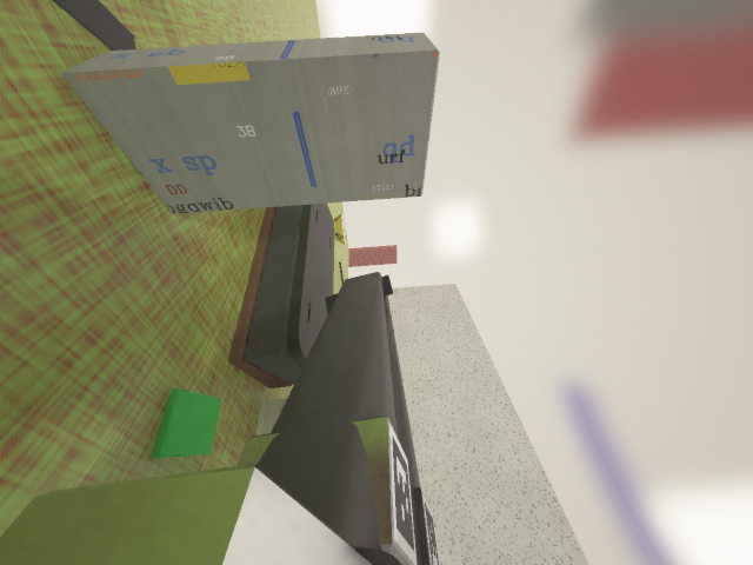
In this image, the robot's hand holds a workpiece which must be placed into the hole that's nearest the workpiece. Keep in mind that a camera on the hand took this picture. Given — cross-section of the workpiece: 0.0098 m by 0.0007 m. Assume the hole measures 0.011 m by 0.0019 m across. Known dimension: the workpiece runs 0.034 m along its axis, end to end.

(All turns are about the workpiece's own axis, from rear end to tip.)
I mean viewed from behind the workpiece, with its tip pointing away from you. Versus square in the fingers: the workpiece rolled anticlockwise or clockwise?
anticlockwise

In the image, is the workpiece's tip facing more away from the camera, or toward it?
away
